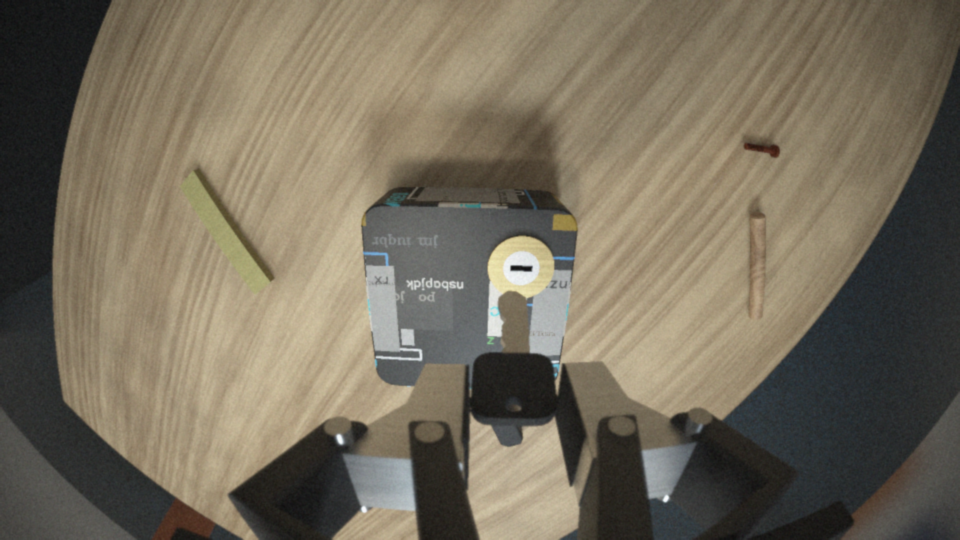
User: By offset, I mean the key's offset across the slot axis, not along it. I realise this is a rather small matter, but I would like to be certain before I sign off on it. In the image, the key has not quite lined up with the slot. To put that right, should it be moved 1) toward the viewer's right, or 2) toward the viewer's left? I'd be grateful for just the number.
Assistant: 1

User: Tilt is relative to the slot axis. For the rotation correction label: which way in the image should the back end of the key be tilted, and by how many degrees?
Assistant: Right, 6°

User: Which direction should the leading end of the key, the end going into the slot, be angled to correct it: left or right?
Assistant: left

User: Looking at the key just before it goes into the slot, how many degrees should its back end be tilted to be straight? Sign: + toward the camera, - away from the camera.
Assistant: +12°

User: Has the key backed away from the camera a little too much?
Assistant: No
